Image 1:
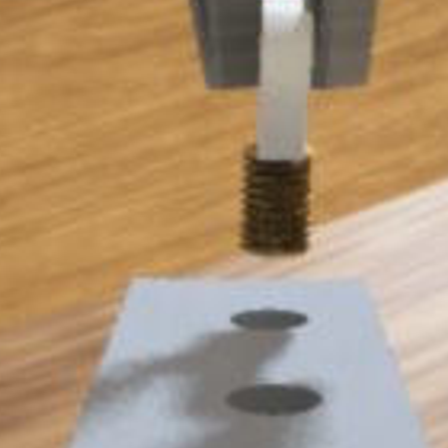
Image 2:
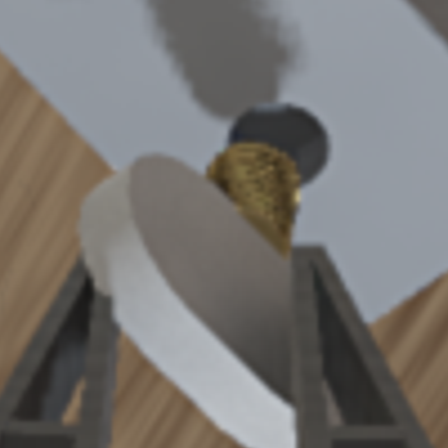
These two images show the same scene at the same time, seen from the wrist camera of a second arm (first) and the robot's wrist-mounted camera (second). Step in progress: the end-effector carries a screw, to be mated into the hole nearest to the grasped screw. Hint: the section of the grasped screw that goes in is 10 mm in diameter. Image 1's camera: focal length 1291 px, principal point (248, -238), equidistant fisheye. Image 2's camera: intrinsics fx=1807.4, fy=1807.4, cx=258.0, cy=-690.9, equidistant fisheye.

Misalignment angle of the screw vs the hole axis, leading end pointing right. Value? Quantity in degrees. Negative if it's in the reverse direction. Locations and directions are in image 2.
4
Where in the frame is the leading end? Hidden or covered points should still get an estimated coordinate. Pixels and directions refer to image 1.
(274, 249)
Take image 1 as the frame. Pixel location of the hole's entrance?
(269, 319)
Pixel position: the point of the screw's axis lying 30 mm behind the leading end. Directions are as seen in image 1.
(284, 34)
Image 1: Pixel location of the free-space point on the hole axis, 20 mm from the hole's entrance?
(269, 181)
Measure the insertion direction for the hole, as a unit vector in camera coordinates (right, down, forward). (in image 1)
[0.00, 0.99, -0.16]
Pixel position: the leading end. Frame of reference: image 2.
(253, 181)
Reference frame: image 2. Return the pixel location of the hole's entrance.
(278, 147)
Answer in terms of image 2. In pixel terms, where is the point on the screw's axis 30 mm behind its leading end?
(215, 338)
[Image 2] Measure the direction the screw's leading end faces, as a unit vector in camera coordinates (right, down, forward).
[0.10, -0.01, 0.99]
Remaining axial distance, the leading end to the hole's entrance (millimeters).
11 mm
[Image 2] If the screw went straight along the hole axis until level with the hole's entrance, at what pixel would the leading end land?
(257, 134)
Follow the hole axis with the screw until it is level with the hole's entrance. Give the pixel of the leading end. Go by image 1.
(274, 324)
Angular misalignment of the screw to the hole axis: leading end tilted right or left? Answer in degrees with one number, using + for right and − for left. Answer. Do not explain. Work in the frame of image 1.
-3
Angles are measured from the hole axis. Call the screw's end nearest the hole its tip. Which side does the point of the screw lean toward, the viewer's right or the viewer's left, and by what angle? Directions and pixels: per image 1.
The viewer's left, 3°
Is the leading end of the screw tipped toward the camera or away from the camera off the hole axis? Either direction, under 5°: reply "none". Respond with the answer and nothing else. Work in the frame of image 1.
none
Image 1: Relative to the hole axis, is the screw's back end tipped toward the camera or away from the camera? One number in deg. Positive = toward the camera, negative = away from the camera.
2
